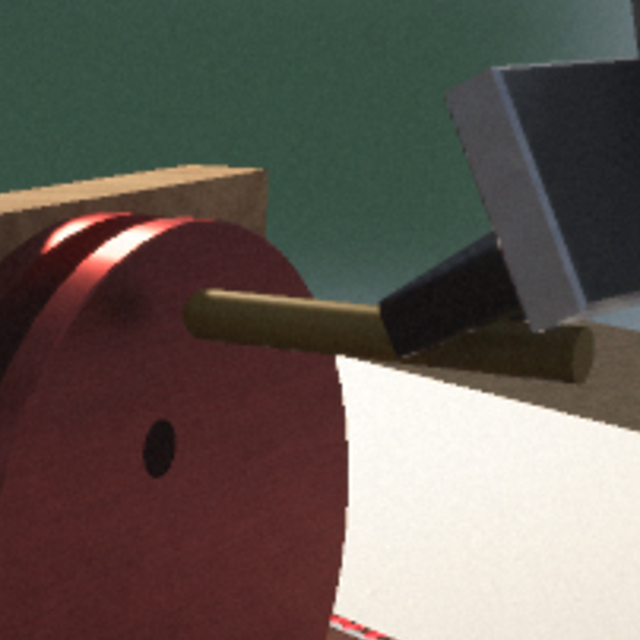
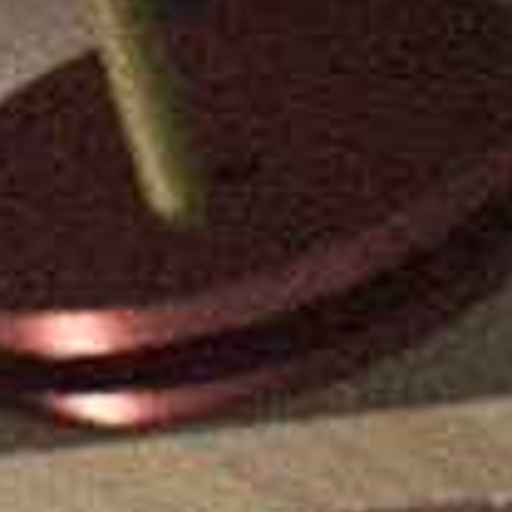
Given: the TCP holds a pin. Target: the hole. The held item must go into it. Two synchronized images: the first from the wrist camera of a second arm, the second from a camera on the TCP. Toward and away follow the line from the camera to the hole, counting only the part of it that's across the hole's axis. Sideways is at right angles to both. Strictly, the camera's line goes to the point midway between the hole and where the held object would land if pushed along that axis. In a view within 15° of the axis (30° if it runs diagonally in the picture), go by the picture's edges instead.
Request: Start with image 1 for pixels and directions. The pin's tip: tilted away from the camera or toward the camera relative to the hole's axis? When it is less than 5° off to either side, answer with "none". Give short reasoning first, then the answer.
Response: If it were straight, the pin would be seen about 58° from end-on
It's seen about 58° from end-on
Its rear end leans 58 - 58 = 0°
Answer: none
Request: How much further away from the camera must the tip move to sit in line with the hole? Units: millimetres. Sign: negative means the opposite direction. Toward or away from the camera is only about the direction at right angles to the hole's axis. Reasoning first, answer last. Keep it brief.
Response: Image 1: tip at (186, 312), hole at (159, 448)
Image 2: tip at (188, 224), hole at (238, 169)
Let g be the gap along the axis, d the offset away from image 1's camera, and s the offset downward in image 1
s ≈ -18.9 mm
In image 1 it looks 0.8 mm out along the axis: 0.85 g + 0.53 d + 0.02 s = 0.8
In image 2 it looks -7.6 mm across the axis (right is positive): -0.84 d + 0.55 s = -7.6
Solving: g = 3.5 mm, d = -3.3 mm
Answer: 3.3
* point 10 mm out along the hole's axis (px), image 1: (221, 458)
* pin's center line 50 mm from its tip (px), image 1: (532, 350)
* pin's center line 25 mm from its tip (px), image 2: (129, 36)
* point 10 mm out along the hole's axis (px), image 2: (218, 102)
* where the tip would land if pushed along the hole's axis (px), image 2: (196, 248)
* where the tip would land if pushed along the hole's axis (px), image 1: (165, 310)
